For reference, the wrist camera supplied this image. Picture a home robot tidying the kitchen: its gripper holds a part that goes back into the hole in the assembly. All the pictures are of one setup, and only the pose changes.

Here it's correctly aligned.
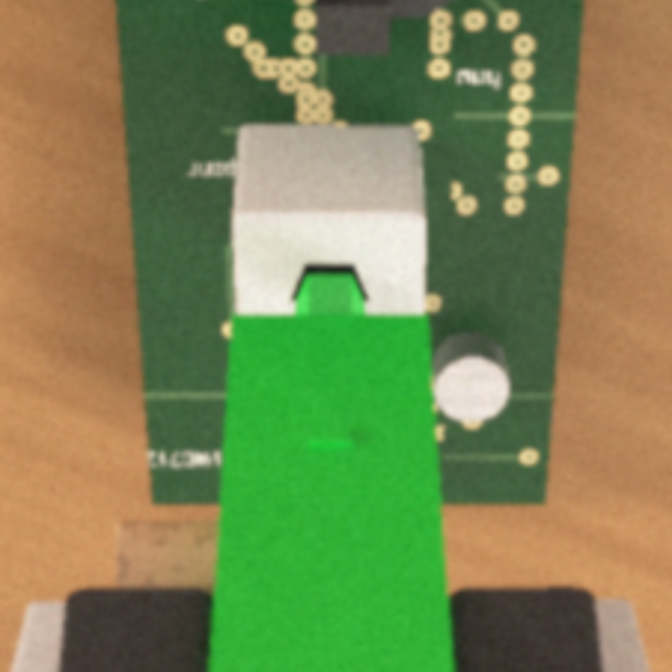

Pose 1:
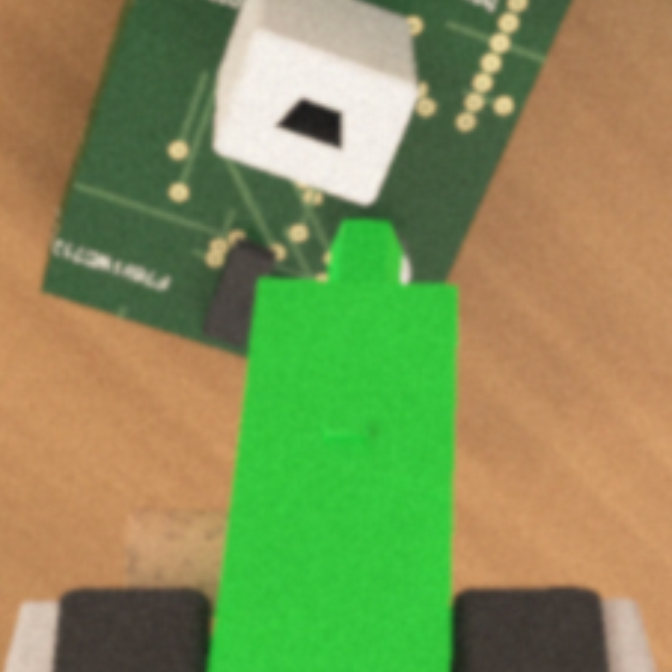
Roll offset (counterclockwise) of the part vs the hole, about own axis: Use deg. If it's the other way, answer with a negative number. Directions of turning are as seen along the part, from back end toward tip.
21

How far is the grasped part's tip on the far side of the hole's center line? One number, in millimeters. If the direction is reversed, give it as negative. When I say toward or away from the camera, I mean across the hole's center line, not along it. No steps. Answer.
-1

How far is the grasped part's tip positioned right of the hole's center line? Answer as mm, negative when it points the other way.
3

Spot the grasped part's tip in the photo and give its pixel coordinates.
[366, 235]

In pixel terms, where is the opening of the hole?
[315, 121]

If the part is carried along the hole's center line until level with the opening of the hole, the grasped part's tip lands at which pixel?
[358, 101]

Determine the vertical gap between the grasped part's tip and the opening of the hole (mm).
21 mm

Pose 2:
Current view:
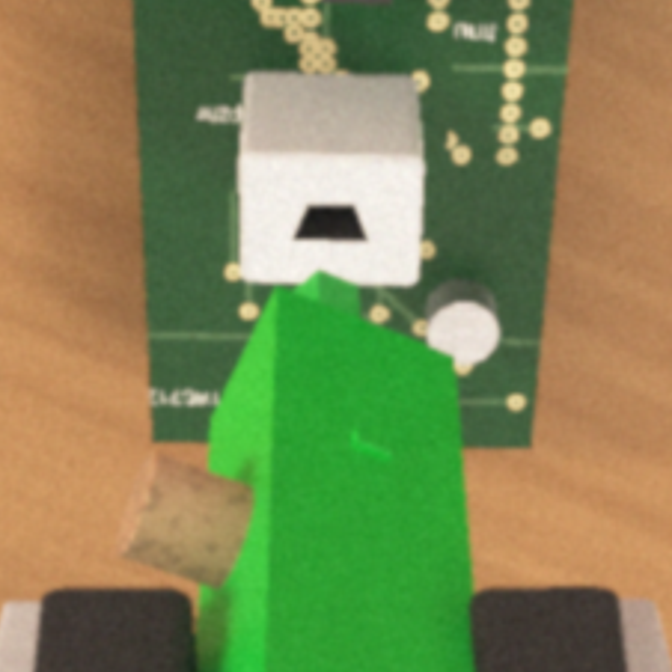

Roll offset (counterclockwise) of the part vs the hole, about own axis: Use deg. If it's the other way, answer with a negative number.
-23

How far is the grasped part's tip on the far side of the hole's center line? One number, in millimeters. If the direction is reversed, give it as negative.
0

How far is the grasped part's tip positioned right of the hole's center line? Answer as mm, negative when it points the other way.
0

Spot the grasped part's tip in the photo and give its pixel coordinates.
[331, 289]

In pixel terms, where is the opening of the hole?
[330, 222]

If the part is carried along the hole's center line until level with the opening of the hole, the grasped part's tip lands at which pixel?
[330, 220]

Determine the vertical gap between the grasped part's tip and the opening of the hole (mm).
9 mm

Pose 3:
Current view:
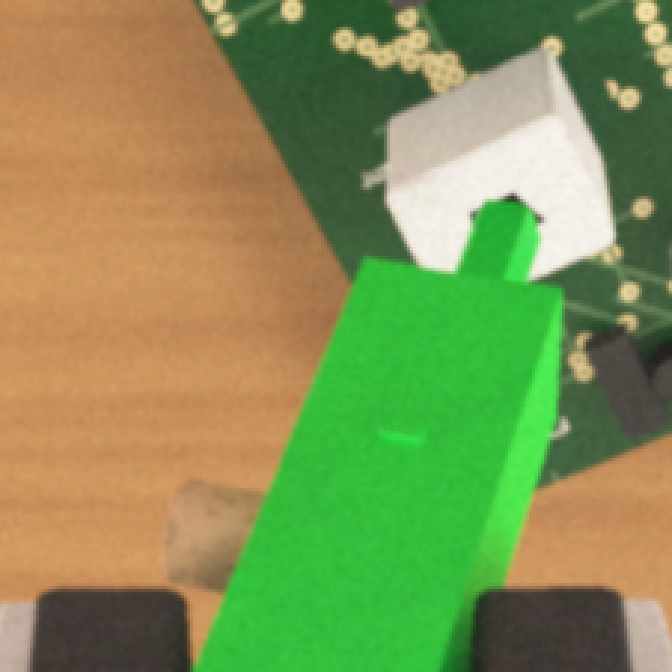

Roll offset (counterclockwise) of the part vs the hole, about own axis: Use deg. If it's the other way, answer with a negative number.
-27

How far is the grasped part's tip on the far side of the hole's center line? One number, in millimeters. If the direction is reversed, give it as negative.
-3

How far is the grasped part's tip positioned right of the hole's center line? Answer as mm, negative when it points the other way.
0

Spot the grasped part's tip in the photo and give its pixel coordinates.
[507, 216]

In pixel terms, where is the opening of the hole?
[500, 220]

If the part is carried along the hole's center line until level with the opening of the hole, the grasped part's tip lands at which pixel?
[504, 181]

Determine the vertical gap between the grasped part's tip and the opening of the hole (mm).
5 mm

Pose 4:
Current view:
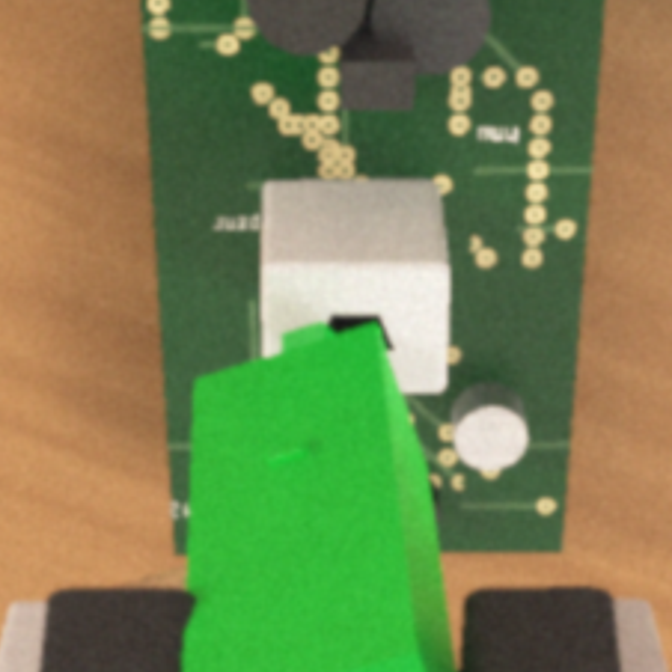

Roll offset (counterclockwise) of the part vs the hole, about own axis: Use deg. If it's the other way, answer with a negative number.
18

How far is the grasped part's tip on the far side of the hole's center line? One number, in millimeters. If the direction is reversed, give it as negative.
0

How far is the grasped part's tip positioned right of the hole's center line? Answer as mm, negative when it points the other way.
-3

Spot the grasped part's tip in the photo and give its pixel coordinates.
[307, 341]

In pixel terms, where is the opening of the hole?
[355, 332]

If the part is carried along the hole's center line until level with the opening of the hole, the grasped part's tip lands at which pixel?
[307, 333]

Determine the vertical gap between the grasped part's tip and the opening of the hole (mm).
1 mm

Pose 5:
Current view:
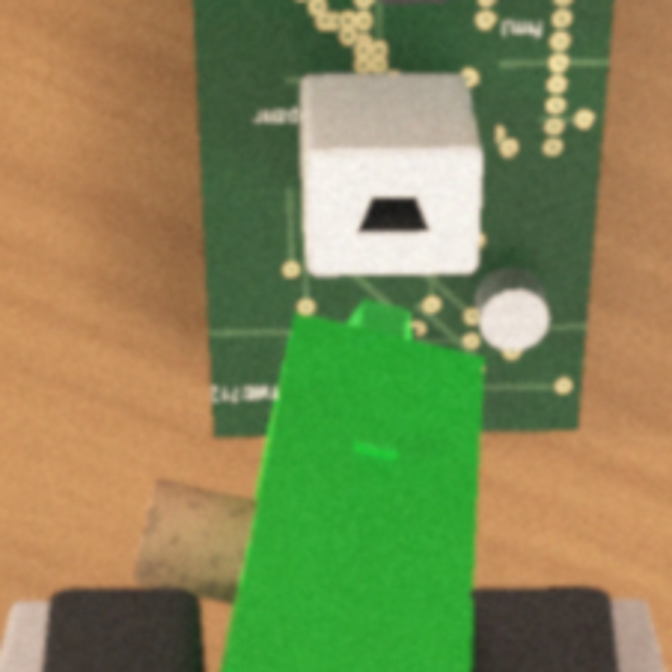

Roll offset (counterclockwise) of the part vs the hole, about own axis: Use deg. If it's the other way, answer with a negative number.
-12

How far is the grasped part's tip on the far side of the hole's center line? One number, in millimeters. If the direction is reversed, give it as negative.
-1

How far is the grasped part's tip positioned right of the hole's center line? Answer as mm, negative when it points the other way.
-2

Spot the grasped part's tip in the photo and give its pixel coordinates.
[382, 318]

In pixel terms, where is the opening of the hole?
[393, 214]

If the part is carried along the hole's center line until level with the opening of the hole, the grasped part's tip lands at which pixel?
[370, 210]

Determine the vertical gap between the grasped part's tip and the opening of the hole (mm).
16 mm

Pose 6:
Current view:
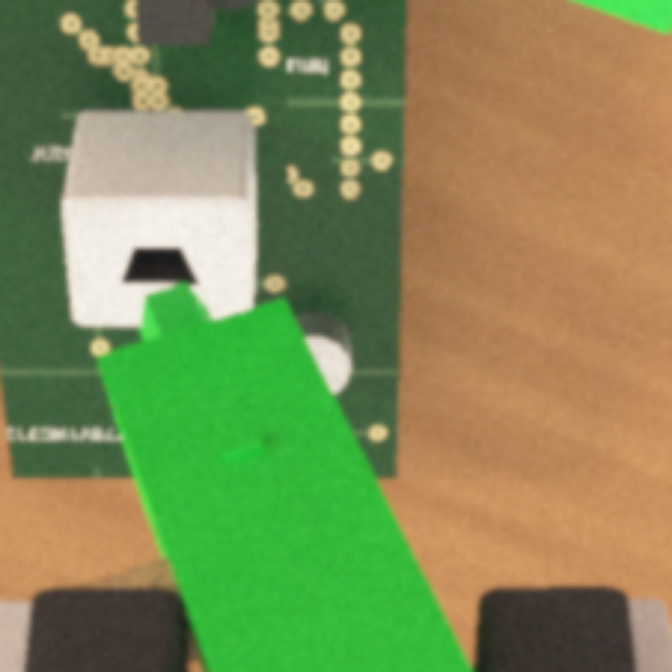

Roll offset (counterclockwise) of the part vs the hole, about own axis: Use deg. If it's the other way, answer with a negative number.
10

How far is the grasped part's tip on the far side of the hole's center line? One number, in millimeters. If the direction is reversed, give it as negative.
-2

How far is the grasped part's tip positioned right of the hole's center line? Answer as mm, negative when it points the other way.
1

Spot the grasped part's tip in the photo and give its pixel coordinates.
[169, 302]

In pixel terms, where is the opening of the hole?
[158, 266]

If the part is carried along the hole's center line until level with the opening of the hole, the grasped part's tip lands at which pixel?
[175, 247]

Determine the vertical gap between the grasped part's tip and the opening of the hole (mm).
7 mm

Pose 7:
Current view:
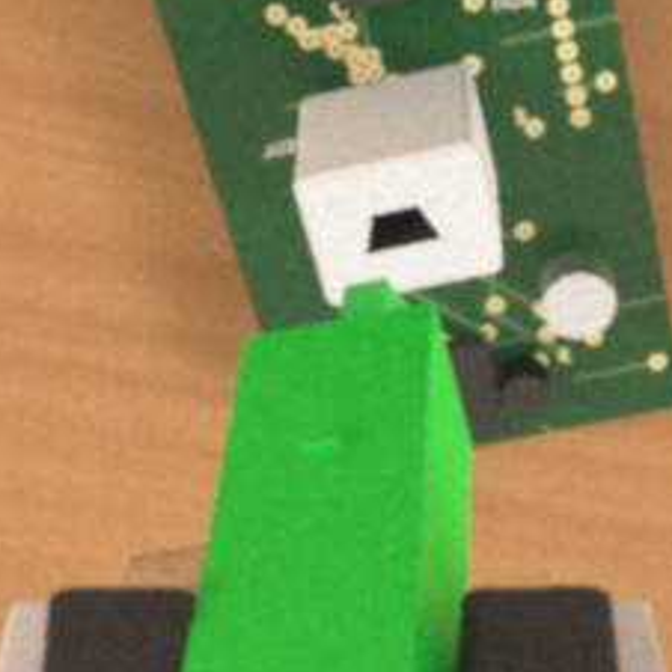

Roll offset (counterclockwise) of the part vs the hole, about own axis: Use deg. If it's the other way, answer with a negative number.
0

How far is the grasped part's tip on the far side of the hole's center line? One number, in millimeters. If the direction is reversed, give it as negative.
1

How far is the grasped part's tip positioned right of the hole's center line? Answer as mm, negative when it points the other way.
-2

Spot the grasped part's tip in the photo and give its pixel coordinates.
[369, 295]

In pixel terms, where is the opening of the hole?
[399, 228]

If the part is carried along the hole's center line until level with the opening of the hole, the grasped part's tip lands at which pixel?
[370, 242]

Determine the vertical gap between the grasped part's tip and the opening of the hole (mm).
7 mm
